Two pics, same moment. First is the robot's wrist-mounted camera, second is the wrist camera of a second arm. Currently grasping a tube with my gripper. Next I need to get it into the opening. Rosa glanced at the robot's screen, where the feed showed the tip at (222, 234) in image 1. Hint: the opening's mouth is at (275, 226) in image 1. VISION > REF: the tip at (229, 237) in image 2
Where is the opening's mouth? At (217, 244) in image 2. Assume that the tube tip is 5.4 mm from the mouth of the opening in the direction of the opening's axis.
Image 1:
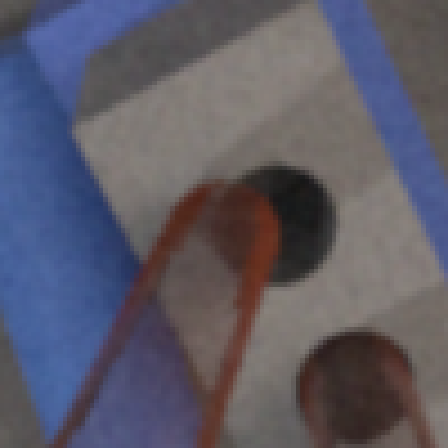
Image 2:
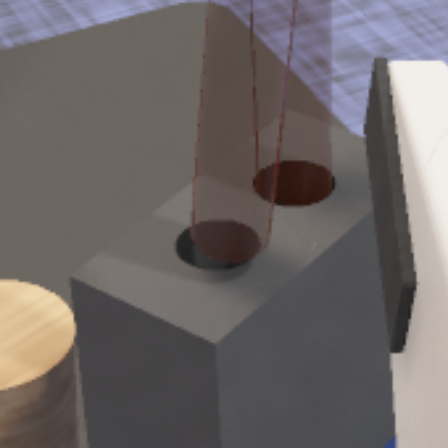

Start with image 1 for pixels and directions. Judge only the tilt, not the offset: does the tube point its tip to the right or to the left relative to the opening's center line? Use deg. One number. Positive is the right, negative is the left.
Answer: 8.4
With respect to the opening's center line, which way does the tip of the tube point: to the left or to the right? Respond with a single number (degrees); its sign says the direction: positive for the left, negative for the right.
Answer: -8.4
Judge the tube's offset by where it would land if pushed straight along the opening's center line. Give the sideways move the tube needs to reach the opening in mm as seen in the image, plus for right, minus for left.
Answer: +5.9 mm
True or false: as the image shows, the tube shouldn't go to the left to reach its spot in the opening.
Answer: True
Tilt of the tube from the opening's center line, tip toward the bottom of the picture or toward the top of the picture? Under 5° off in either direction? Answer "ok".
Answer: ok
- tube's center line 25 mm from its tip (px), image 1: (192, 308)
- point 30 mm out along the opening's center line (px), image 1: (292, 299)
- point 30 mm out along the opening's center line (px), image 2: (209, 82)
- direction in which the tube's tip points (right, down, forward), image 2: [-0.03, 0.75, 0.66]
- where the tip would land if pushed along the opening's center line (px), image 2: (231, 265)
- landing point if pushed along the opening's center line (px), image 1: (221, 223)
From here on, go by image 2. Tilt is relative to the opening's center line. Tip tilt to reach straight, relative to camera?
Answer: 6.6° toward the camera.
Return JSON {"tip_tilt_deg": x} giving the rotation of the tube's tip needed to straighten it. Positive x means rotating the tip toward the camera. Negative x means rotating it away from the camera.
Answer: {"tip_tilt_deg": 6.6}
